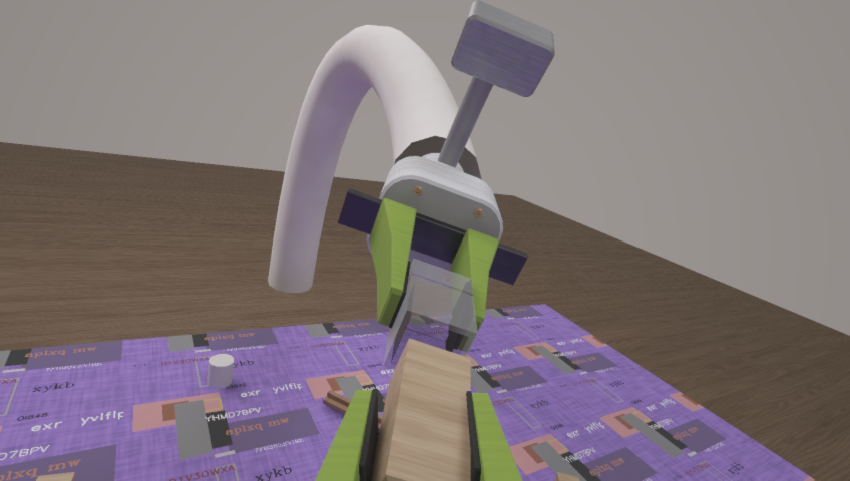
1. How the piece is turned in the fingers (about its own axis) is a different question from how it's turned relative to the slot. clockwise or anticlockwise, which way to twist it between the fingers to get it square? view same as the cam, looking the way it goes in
anticlockwise

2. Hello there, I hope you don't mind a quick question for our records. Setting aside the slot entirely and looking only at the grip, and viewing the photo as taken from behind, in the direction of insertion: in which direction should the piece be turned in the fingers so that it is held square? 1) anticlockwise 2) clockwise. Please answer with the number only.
1

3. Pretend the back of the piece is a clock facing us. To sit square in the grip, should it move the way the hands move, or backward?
It should move backward, 18.5°.

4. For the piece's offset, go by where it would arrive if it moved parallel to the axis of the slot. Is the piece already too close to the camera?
Yes

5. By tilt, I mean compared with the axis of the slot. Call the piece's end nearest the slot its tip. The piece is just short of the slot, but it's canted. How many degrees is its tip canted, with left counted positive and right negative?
-3.0°

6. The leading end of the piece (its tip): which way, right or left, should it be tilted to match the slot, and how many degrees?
Left, 3.0°

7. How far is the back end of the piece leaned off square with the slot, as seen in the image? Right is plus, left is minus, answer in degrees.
-3.0°

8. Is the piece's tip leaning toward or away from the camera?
It's leaning toward the camera.

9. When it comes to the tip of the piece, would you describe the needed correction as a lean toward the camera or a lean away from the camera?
Away
